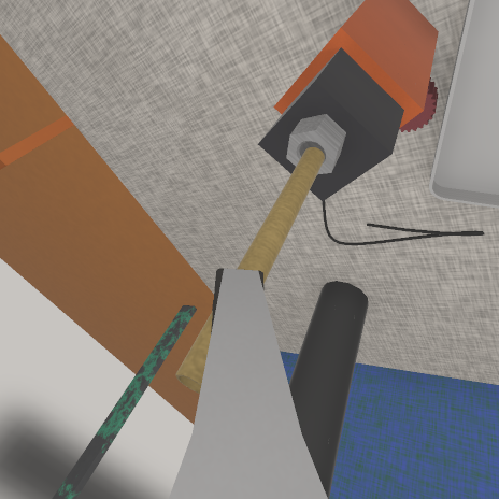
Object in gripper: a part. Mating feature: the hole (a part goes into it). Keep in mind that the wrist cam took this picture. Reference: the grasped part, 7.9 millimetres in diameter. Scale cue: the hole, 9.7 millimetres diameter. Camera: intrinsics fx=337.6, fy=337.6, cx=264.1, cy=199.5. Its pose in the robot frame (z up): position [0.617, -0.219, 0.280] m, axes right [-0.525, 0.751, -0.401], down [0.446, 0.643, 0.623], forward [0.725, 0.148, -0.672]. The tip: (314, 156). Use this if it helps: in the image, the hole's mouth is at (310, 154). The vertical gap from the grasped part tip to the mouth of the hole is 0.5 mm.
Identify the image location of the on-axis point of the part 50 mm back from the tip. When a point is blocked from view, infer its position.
(261, 255)

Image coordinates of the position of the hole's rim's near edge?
(316, 144)

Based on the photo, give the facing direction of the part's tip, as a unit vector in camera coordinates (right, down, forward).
[0.38, -0.62, 0.68]

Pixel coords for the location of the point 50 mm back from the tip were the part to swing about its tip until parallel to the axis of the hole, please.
(258, 255)

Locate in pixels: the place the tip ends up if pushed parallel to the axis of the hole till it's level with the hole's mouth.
(314, 155)

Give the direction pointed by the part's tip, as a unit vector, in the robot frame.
[0.01, -0.01, -1.00]

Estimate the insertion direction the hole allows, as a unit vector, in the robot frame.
[0.00, 0.00, -1.00]

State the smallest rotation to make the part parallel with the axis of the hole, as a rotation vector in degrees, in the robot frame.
[1, 1, 0]

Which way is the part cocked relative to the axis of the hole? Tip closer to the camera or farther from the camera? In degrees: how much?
farther, 1°

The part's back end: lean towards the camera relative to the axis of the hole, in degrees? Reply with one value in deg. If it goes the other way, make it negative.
1

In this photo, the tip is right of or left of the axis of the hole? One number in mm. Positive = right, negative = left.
1

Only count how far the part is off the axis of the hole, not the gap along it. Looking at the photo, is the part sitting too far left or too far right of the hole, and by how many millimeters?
Too far right, 1 mm

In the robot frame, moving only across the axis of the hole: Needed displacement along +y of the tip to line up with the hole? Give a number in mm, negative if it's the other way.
-1
